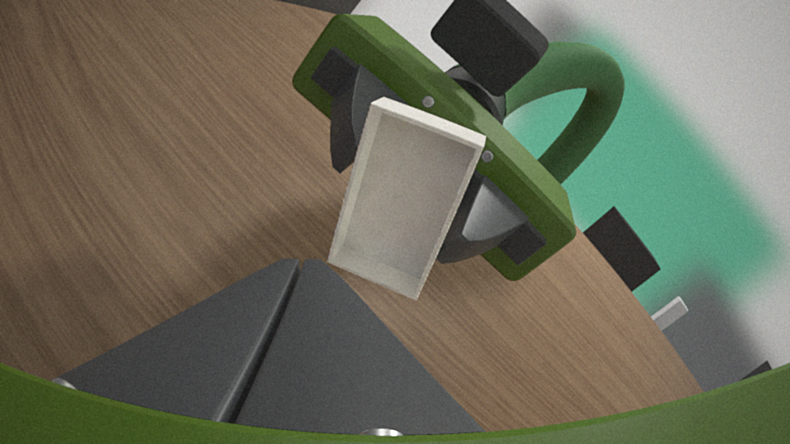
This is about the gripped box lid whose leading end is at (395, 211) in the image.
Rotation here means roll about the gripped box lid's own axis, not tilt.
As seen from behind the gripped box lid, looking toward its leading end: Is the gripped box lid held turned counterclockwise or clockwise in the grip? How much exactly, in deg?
clockwise, 22 deg
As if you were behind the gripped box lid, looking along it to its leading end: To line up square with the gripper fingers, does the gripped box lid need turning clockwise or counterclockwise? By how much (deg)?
counterclockwise, 22 deg
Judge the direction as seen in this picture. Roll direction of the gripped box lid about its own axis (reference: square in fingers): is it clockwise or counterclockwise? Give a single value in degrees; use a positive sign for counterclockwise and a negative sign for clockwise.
+22
